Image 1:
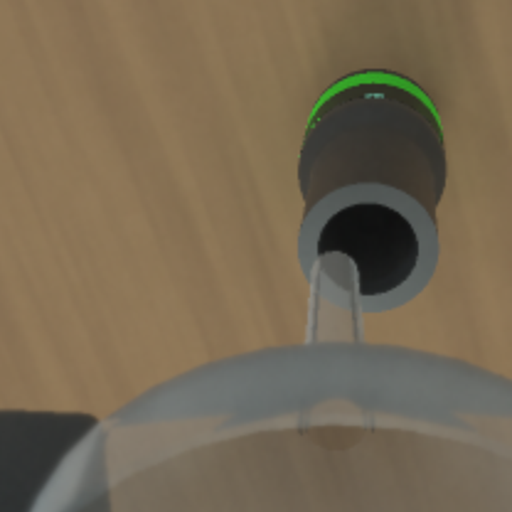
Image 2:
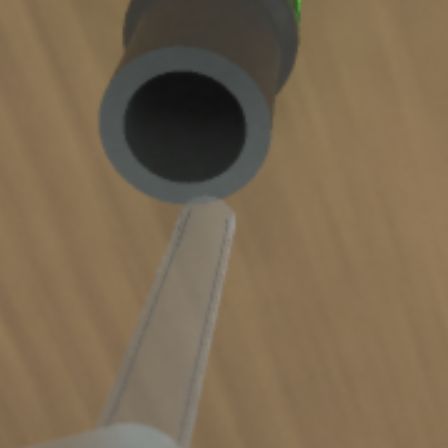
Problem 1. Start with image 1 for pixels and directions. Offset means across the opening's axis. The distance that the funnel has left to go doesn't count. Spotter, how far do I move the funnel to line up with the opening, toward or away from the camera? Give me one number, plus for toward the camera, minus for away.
-4 mm
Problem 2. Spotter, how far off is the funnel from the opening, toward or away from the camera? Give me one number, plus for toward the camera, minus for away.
+4 mm
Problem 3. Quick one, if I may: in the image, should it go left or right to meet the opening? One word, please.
right
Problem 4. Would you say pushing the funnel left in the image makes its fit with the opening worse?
Yes
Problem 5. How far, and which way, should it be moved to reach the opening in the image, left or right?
5 mm right
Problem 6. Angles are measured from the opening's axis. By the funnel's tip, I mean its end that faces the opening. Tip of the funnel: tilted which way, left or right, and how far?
3° to the left
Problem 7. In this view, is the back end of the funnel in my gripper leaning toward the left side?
No
